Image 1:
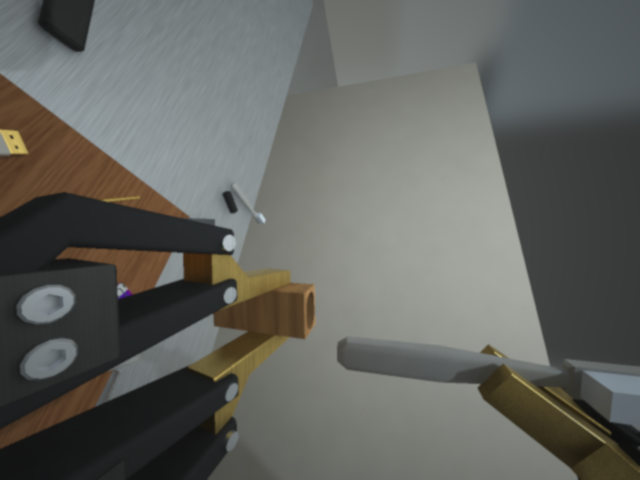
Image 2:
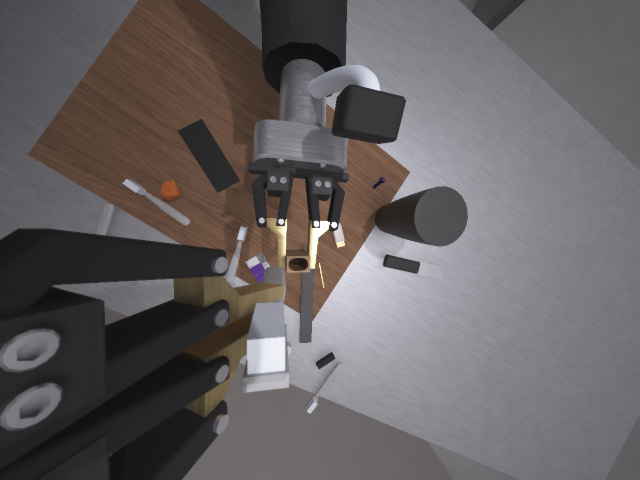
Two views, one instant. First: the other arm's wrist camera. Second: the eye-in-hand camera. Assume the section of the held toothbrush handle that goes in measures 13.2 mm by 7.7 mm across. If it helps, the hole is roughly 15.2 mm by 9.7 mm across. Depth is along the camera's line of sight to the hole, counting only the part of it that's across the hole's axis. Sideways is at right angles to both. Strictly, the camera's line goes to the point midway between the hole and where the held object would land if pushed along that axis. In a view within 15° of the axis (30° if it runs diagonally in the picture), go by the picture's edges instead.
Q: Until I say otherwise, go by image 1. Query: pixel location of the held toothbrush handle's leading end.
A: (337, 351)
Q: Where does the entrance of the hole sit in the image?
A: (310, 310)
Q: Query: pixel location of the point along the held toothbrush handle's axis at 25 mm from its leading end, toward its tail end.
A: (402, 359)
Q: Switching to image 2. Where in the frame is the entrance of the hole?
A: (298, 264)
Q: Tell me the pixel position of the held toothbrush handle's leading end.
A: (274, 270)
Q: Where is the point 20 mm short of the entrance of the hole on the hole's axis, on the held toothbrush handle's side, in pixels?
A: (300, 270)
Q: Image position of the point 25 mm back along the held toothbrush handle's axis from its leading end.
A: (274, 282)
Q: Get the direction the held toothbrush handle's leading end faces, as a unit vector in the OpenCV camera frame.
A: [-0.18, -0.13, 0.97]
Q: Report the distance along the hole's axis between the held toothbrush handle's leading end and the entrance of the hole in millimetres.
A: 10.8 mm
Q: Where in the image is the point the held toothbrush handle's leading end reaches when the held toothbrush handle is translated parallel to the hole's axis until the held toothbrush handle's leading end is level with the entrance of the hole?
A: (275, 267)
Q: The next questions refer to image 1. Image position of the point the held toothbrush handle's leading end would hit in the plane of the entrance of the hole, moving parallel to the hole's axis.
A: (312, 347)
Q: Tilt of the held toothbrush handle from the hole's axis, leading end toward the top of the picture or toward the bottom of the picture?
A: Down
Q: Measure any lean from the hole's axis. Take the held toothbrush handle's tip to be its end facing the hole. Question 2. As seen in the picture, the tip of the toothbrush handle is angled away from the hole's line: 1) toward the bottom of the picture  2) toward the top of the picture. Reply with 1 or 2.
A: 1
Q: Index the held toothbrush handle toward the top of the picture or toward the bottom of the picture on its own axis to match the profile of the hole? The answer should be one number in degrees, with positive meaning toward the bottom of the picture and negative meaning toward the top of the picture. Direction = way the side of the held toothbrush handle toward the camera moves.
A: 0
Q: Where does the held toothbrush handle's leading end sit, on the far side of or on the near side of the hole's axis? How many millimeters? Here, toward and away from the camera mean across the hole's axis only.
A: Far side, 9.9 mm
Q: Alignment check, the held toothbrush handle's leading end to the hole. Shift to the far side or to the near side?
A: Near side
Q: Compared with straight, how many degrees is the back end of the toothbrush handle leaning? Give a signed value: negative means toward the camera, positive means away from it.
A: +3°
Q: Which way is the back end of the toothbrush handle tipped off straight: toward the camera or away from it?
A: The back end is tipped away from the camera.
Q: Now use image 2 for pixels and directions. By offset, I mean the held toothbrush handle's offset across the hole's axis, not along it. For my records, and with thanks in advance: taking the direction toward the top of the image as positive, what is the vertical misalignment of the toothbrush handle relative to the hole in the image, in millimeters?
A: -1.6 mm
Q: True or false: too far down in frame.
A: True
